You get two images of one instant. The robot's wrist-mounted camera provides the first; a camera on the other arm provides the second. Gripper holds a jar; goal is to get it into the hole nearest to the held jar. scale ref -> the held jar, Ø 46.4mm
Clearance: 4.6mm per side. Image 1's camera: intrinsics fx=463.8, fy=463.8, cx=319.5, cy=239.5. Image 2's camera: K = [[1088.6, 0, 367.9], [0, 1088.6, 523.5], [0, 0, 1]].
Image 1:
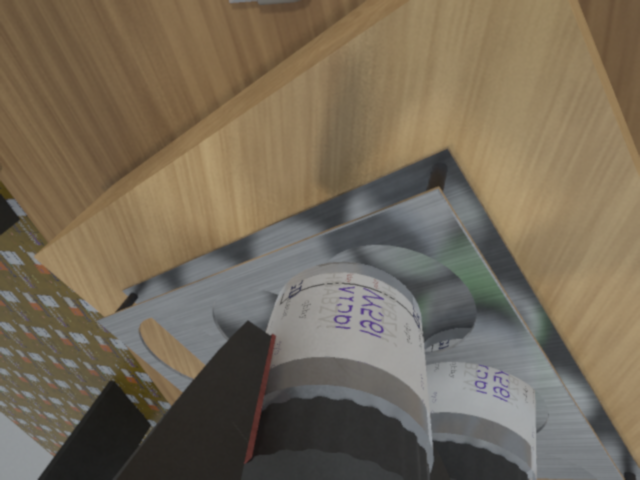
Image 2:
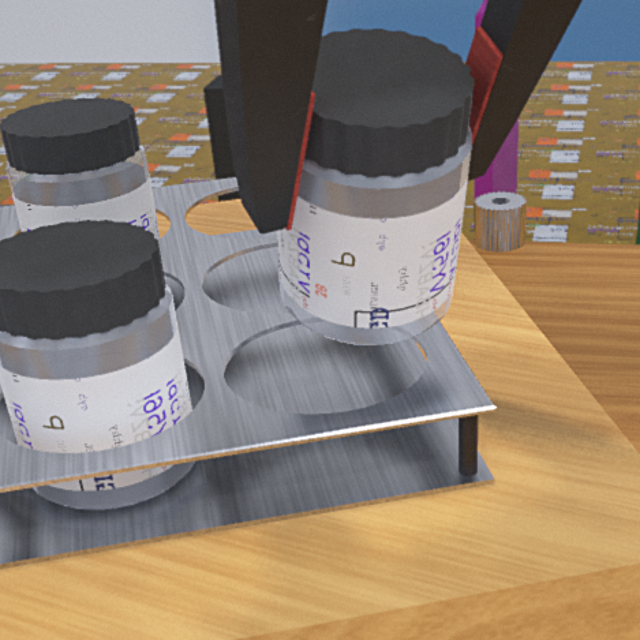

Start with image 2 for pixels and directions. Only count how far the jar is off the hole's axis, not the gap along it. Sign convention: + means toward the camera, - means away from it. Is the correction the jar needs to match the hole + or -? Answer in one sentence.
The correction is +.

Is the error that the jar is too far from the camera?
Yes

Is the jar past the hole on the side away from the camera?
Yes

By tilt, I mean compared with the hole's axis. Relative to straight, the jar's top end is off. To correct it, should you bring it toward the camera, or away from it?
away

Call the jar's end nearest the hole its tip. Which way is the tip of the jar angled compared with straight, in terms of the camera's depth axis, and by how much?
Away from the camera, 14°

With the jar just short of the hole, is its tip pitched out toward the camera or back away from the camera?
Back away from the camera

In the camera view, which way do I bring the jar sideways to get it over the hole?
To the left

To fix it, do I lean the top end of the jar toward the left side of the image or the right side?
Left side

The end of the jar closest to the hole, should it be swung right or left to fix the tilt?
It should be swung right.

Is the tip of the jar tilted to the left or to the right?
The tip is tilted to the left.
